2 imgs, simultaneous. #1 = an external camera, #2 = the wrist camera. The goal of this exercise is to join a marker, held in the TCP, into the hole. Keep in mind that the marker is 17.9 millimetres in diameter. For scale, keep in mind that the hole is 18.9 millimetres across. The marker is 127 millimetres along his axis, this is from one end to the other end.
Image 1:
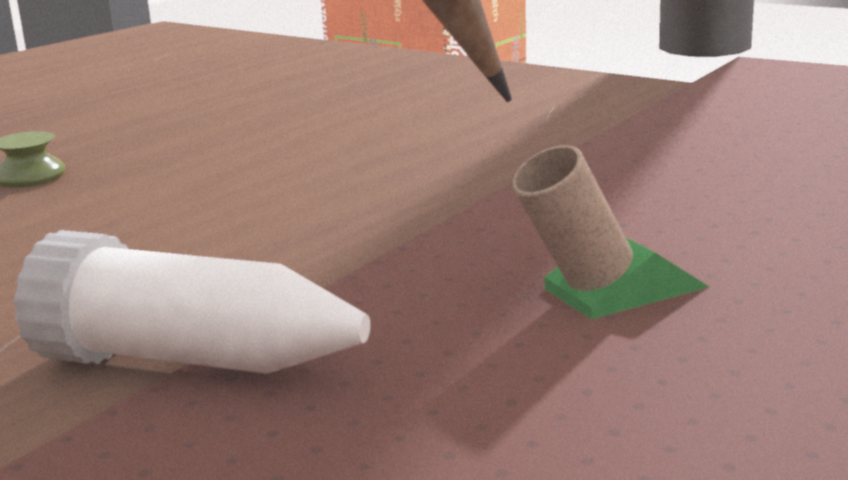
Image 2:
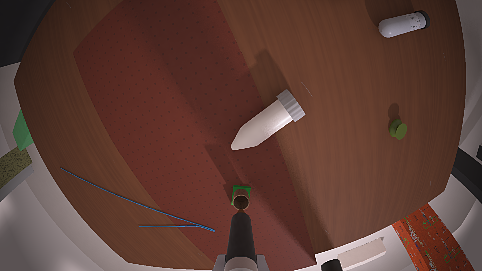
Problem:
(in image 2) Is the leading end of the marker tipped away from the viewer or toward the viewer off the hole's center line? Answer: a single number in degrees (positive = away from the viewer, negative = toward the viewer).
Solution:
0
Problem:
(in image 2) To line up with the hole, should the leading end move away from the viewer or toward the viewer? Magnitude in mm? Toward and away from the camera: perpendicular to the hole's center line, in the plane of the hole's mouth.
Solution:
0.2 mm toward
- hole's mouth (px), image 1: (546, 169)
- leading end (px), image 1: (509, 100)
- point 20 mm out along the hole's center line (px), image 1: (515, 113)
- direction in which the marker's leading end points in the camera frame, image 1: [0.47, 0.72, 0.51]
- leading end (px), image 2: (241, 208)
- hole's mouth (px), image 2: (241, 202)
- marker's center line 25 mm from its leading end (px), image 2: (241, 215)
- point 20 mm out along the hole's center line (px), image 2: (241, 207)
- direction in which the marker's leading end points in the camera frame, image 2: [0.00, 0.08, 1.00]
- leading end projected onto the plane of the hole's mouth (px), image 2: (241, 202)
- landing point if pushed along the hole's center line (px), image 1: (546, 168)
